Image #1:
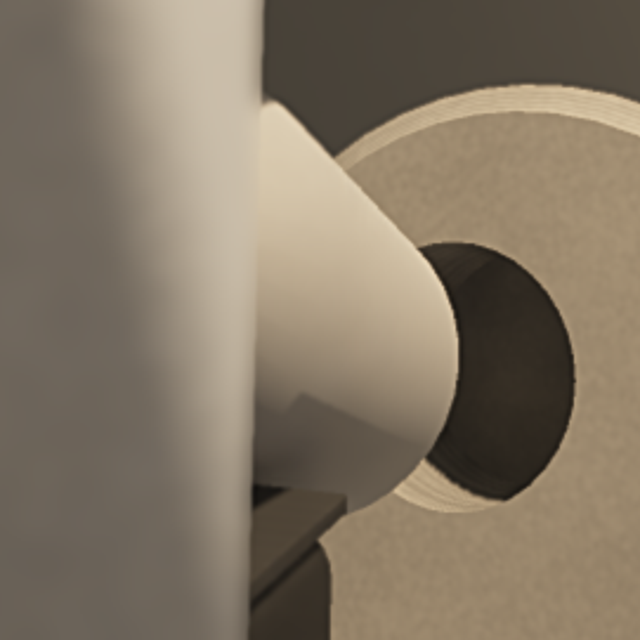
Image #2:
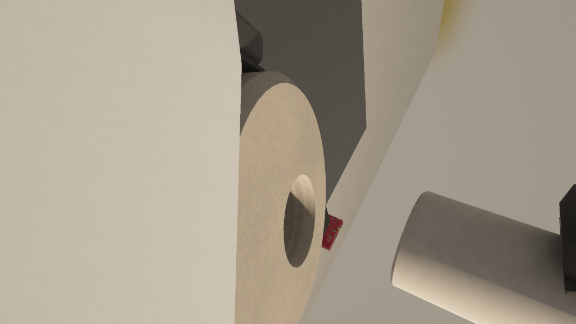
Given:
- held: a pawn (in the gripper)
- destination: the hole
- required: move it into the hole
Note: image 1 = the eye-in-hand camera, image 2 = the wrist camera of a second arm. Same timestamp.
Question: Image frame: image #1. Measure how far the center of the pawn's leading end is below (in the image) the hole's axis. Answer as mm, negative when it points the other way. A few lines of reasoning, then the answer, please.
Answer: Leading end at [308, 360], hole at [451, 375]
Gap along the axis ≈ 20.7 mm
Pushed straight in, it lands at [449, 350]
Its miss has a component of 24.4 px toward the top of the picture
Scale that way ≈ 14.61 px/mm
Offset = 24.4 / 14.61 = 1.7 mm
Answer: -1.7
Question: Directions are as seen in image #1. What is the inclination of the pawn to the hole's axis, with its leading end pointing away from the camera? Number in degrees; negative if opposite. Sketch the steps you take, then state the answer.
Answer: Leading end at [308, 360]
10 mm back along its center line: [262, 334]
If it were straight, that would be at [219, 366]
The difference has a component of 40.6 px nearer to the camera
At about 16.04 px/mm, that's 40.6 / 16.04 = 2.5 mm
Its back end leans asin(2.5 / 10) = 14° that way, so its leading end points further from the camera
Answer: 14
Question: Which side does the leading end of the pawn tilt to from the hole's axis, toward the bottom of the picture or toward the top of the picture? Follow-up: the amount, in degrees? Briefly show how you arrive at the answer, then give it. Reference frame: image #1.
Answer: Leading end at [308, 360]
10 mm back along its center line: [262, 334]
If it were straight, that would be at [219, 366]
The difference has a component of 27.5 px toward the top of the picture
At about 19.05 px/mm, that's 27.5 / 19.05 = 1.4 mm
Its back end leans asin(1.4 / 10) = 8° that way, so its leading end points toward the bottom of the picture
Answer: 8° down
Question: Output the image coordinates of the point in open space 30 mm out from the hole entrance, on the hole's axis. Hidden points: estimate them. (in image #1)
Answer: [227, 397]
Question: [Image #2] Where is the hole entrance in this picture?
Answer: [301, 220]
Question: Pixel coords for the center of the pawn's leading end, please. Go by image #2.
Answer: [408, 236]
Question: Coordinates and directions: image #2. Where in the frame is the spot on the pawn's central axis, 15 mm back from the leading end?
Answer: [497, 271]
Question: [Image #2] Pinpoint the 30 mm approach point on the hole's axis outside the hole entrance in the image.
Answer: [464, 235]
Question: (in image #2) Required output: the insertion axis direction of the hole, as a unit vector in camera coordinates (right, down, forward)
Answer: [-0.93, -0.03, 0.37]
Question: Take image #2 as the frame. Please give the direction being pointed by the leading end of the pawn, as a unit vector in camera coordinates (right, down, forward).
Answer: [-0.84, -0.30, 0.46]
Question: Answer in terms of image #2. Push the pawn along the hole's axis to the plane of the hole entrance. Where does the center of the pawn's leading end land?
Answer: [302, 226]
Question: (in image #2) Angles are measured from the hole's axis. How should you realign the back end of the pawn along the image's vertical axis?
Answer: Tilt it up
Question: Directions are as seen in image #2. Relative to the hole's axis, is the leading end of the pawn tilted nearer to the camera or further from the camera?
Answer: Further
